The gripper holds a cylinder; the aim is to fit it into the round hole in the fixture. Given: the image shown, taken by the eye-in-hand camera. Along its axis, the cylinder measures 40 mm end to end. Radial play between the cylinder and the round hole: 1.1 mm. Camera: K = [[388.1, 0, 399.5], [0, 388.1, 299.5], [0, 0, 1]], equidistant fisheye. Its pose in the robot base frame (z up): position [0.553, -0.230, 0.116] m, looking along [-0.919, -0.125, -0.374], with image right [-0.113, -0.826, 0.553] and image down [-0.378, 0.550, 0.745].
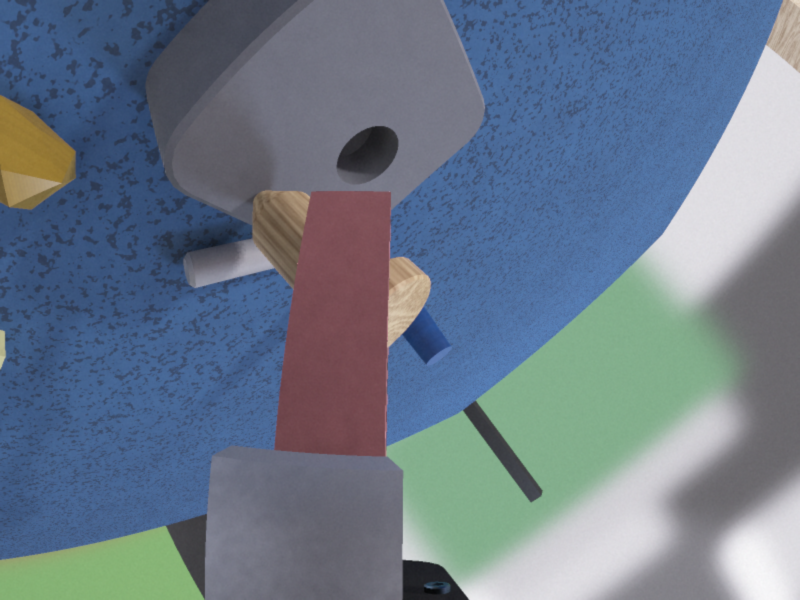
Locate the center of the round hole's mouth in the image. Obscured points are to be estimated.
(368, 156)
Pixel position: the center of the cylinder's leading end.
(262, 199)
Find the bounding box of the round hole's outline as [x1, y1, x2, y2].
[336, 125, 398, 184]
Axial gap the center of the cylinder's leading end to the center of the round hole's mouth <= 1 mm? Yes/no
yes
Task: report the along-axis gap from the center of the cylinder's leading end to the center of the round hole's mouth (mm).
1 mm
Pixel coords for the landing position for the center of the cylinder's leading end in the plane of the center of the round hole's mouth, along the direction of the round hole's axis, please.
(261, 198)
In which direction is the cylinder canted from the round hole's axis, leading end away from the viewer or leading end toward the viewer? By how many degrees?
toward, 3°
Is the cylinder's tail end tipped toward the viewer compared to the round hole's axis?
no
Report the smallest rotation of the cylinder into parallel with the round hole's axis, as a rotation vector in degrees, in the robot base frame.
[-10, 2, 0]
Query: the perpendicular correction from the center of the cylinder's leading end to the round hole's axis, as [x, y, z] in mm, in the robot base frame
[-6.4, -26.3, 0.0]
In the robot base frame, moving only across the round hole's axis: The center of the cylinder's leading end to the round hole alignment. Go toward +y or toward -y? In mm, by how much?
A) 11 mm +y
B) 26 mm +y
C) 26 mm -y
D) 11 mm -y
C
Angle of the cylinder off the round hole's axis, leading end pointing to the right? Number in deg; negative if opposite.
-9
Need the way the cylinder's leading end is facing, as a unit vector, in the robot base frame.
[0.03, 0.17, -0.99]
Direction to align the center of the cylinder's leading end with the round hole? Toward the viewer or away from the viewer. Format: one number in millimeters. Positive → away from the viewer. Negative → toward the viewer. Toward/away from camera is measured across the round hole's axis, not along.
+11
